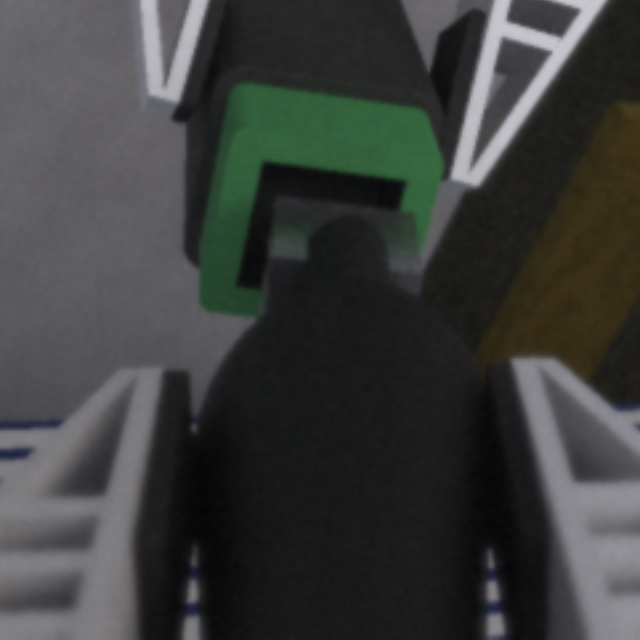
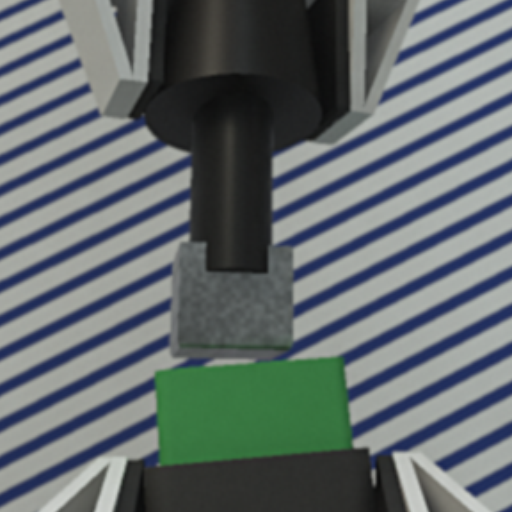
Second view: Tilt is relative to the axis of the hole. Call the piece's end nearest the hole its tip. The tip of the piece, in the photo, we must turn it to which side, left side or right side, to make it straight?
right
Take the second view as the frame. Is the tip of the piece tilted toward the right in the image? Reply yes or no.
no
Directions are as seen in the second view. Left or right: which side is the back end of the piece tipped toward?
Right
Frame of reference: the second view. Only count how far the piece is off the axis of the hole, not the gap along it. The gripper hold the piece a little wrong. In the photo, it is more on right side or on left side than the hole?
Left side
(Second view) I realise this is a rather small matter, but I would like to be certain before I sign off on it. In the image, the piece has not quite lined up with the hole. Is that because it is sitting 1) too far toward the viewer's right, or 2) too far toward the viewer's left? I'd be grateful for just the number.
2
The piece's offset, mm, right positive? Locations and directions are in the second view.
-1.4 mm
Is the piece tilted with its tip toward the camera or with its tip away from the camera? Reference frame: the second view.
It's tilted 1.6° with its tip away from the camera.
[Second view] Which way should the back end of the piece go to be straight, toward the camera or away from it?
Away from the camera, by 1.6°.
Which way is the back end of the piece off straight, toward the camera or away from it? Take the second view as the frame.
Toward the camera, by 1.6°.
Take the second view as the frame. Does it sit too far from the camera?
Yes.
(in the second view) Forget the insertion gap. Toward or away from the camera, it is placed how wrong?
Too far away from the camera
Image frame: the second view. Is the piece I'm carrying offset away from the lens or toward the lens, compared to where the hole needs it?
It's offset away from the lens.
